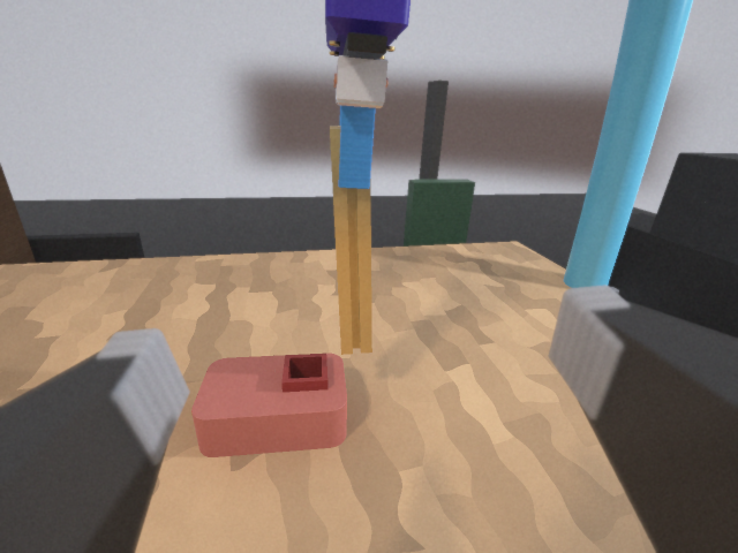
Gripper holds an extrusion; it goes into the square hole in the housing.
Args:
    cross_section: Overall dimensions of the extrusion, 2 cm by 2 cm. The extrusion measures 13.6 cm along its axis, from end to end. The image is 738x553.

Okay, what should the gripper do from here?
Tilt the extrusion's upper end 3.0° right, pivoting on its tip. Roll it 2.3° counterclockwise, as seen from its upper end. Shift the extrusion 33.4 mm left and 6.4 mm toward the camera. Then guide it straight in.
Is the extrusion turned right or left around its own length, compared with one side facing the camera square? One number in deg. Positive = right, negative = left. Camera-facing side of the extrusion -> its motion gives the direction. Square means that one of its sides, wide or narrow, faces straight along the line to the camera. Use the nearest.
+2.4
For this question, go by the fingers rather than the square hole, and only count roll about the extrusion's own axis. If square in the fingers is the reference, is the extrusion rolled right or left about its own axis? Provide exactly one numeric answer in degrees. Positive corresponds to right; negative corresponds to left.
0.0
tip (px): (355, 344)
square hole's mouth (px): (305, 367)
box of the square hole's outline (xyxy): [287, 356, 322, 378]
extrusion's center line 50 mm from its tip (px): (353, 277)
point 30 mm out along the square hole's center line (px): (304, 328)
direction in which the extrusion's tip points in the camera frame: [0.01, 0.91, 0.42]
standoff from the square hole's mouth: 12.6 mm
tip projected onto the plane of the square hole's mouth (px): (355, 359)
